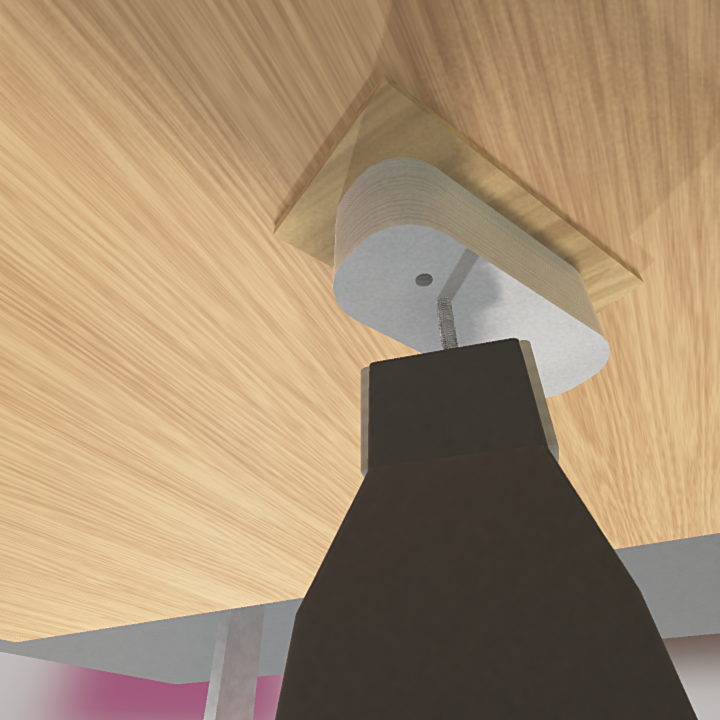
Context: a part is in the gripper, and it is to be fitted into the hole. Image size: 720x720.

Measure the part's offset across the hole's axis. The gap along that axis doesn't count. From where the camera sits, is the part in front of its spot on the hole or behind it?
behind
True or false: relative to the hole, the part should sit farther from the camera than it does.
False
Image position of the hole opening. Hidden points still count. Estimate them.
(424, 280)
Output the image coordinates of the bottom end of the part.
(443, 302)
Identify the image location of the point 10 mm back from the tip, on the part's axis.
(449, 341)
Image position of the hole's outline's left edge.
(415, 281)
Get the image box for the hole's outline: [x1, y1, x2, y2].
[415, 273, 432, 286]
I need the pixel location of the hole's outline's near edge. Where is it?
(423, 273)
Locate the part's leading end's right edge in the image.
(451, 300)
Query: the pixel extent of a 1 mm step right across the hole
5.5
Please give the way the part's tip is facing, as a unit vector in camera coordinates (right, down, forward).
[0.00, -0.77, 0.64]
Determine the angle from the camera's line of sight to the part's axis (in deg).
45 degrees
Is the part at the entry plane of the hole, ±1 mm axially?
yes
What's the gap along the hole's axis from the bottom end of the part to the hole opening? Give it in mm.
0.2 mm
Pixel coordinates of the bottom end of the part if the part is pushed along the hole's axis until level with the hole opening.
(443, 301)
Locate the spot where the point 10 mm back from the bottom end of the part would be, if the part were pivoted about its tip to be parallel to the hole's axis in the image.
(448, 341)
